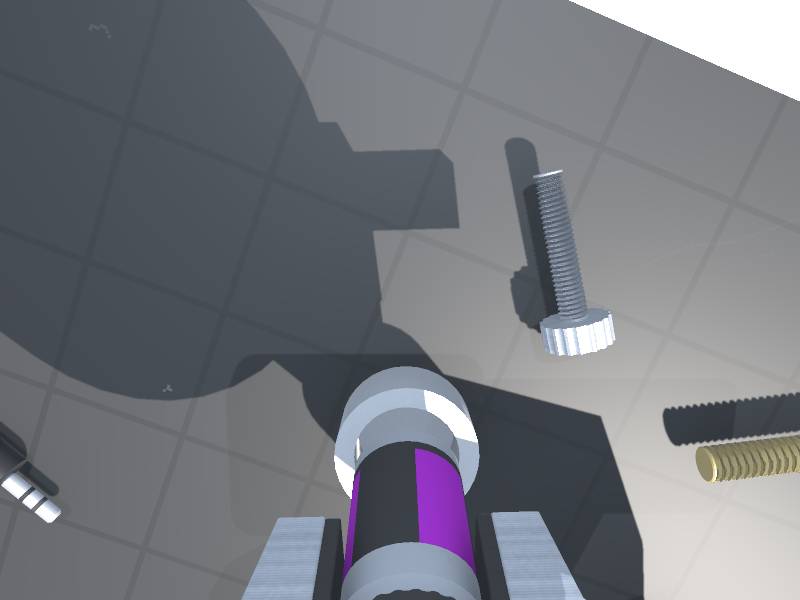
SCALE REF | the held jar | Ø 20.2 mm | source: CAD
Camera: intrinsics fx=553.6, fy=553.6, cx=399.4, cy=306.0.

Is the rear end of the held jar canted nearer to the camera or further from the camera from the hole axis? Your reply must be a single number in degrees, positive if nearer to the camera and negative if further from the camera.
-11
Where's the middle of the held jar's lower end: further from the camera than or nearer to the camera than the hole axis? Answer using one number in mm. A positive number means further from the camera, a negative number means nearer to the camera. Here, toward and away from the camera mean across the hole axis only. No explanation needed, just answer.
-0.2
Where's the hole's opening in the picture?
[406, 457]
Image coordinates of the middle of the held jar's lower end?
[407, 468]
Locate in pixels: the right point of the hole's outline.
[459, 455]
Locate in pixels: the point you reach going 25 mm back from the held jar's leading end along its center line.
[409, 572]
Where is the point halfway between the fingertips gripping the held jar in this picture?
[409, 567]
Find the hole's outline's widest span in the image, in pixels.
105 px
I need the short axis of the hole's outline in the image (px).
97 px
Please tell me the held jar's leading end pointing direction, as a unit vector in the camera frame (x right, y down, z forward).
[-0.01, -0.37, 0.93]
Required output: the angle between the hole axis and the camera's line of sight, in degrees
26°
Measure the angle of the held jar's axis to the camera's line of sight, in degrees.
38°
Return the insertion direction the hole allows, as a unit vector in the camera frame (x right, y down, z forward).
[0.00, -0.19, 0.98]
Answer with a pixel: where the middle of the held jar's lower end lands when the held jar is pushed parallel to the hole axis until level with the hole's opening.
[406, 456]
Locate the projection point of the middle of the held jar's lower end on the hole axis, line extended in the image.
[407, 469]
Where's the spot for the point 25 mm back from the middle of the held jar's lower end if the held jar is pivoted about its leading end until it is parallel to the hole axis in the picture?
[409, 547]
